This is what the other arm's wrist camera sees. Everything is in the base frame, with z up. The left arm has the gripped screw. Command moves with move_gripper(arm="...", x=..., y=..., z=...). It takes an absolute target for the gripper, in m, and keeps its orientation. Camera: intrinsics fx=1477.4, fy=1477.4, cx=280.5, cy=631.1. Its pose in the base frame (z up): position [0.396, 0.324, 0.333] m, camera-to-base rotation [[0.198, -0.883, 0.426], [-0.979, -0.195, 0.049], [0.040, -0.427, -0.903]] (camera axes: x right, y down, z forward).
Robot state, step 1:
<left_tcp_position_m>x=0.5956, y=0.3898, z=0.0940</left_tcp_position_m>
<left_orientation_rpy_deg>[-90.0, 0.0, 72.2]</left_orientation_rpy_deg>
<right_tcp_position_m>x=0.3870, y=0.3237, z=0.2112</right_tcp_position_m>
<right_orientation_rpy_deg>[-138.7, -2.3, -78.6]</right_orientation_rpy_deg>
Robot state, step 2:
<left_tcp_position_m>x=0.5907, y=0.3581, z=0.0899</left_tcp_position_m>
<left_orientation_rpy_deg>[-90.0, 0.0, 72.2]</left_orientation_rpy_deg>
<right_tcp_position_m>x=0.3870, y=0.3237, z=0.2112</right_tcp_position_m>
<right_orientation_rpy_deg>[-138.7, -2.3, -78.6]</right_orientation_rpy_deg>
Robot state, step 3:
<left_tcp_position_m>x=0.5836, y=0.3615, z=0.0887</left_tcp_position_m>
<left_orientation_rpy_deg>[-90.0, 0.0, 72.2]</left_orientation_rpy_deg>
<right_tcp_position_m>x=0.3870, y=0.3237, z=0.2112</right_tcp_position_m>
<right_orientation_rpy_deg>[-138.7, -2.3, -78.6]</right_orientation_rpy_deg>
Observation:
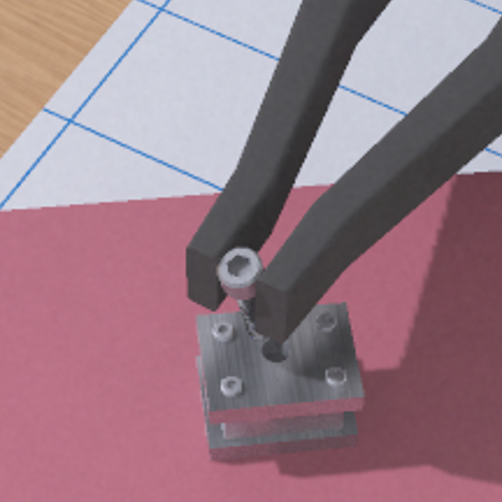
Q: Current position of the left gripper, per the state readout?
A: x=0.5836, y=0.3615, z=0.0887
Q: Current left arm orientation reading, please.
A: [-90.0, 0.0, 72.2]
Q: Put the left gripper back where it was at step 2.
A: move_gripper(arm="left", x=0.5907, y=0.3581, z=0.0899)
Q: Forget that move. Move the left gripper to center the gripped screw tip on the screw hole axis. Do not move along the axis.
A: move_gripper(arm="left", x=0.5844, y=0.3583, z=0.0887)
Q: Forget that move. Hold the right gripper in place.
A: move_gripper(arm="right", x=0.3870, y=0.3237, z=0.2112)
